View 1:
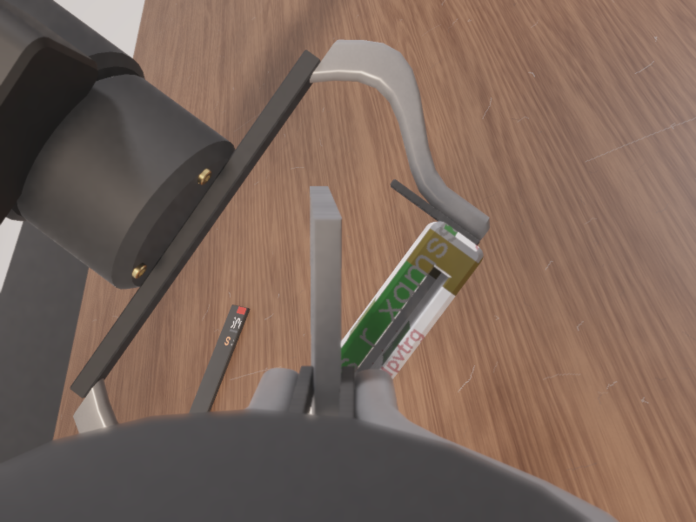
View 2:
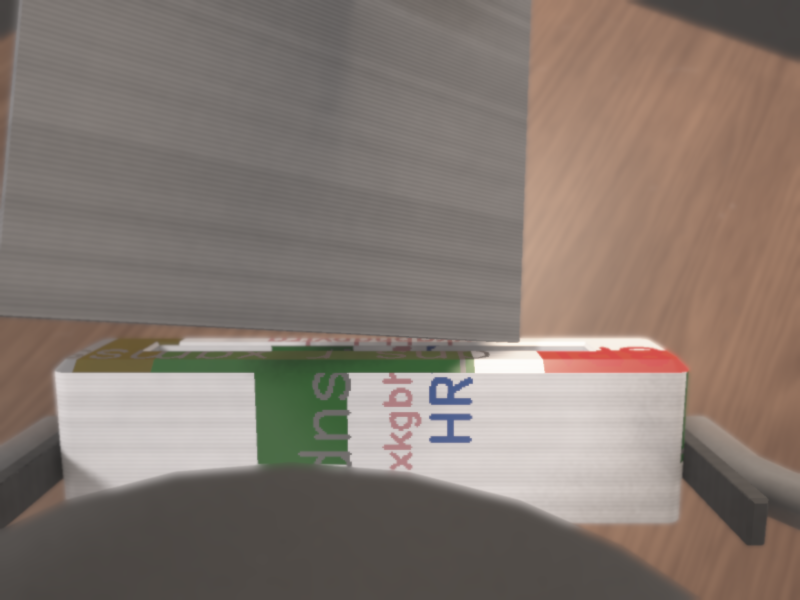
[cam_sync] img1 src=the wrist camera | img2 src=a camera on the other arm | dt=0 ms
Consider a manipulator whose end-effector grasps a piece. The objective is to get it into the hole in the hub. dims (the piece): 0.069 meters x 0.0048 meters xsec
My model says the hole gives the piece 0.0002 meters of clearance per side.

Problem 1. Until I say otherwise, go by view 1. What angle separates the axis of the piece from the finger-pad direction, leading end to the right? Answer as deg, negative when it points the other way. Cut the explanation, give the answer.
-5
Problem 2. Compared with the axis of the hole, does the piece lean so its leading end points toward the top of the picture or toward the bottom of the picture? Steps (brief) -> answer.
Leading end at [319, 311]
50 mm back along its center line: [326, 391]
If it were straight, that would be at [285, 348]
The difference has a component of 43.9 px toward the bottom of the picture
At about 5.19 px/mm, that's 43.9 / 5.19 = 8.5 mm
Its tail end leans asin(8.5 / 50) = 10° that way, so its leading end points toward the top of the picture
Final answer: Up
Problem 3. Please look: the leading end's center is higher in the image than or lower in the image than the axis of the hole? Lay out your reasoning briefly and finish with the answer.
Leading end at [319, 311], hole at [369, 368]
Gap along the axis ≈ 6.8 mm
Pushed straight in, it lands at [322, 308]
Its miss has a component of 60.2 px toward the top of the picture
Scale that way ≈ 3.44 px/mm
Offset = 60.2 / 3.44 = 17.5 mm
Final answer: Higher
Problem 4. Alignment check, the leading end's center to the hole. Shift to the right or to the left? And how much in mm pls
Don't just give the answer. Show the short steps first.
Leading end at [319, 311], hole at [369, 368]
Gap along the axis ≈ 6.8 mm
Pushed straight in, it lands at [322, 308]
Its miss has a component of 46.9 px to the left
Scale that way ≈ 3.46 px/mm
Offset = 46.9 / 3.46 = 13.6 mm
Final answer: Right, 13.6 mm
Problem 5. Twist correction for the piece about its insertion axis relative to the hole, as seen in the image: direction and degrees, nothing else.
clockwise 36°
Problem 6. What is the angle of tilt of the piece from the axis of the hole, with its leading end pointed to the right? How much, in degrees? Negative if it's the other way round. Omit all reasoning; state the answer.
-9
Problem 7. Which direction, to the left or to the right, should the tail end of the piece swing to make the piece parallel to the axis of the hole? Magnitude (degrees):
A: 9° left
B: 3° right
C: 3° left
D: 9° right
A
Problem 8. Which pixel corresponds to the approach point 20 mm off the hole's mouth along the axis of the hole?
[366, 387]
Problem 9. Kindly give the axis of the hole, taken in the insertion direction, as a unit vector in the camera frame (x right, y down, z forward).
[0.07, -0.05, 1.00]
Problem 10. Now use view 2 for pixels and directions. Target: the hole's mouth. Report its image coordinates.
[370, 346]
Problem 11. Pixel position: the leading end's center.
[312, 333]
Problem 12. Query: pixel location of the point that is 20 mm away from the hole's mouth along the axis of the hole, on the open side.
[369, 220]
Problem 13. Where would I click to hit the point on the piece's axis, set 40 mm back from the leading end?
[330, 26]
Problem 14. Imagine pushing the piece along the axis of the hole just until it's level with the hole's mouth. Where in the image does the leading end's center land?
[313, 384]
